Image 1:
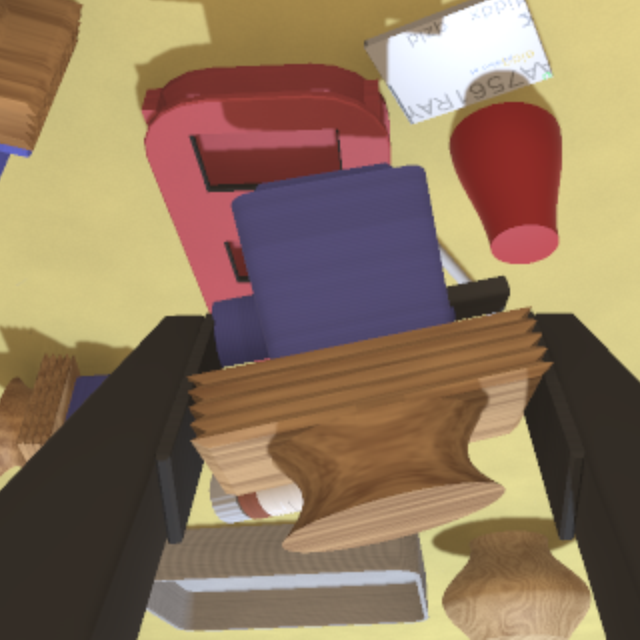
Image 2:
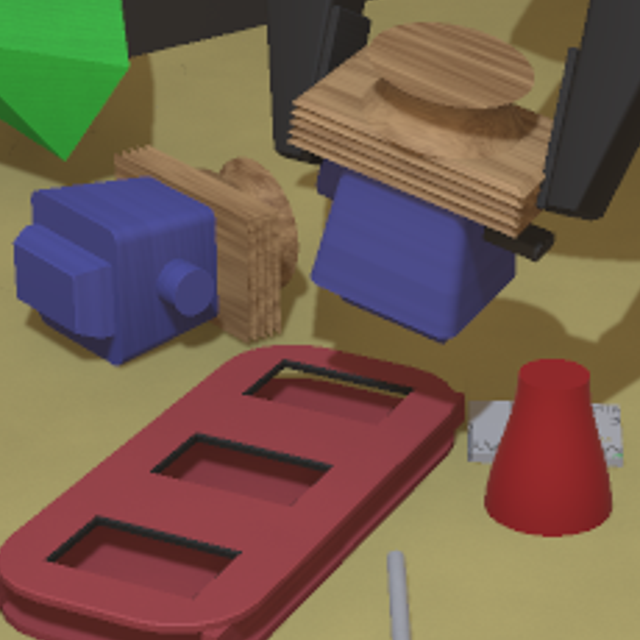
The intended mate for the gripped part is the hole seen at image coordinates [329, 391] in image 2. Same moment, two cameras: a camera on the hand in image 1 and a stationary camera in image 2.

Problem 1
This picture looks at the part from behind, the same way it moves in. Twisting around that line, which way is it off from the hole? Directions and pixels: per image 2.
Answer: Clockwise.
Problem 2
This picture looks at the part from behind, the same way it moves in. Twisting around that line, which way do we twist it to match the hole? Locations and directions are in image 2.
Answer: Counterclockwise.
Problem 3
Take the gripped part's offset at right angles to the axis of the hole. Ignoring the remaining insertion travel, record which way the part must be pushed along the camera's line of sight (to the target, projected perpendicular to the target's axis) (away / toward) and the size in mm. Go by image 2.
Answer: Toward, 3.1 mm
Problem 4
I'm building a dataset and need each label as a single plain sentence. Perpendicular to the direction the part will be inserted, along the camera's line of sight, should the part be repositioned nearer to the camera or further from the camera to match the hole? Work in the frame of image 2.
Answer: It should be repositioned nearer to the camera.
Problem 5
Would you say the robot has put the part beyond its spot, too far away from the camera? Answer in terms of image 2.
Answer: Yes
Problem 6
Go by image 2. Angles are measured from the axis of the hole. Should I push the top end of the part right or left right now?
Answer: Left
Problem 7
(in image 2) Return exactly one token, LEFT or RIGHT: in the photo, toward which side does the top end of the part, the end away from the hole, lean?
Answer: RIGHT
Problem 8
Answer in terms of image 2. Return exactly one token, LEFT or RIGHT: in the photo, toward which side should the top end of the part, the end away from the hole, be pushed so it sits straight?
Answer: LEFT
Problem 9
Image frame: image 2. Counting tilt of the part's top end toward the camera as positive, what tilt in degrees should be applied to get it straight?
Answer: -10°
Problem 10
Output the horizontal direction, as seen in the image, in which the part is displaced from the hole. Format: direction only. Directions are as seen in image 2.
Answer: right
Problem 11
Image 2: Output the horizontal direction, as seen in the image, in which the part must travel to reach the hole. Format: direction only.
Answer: left
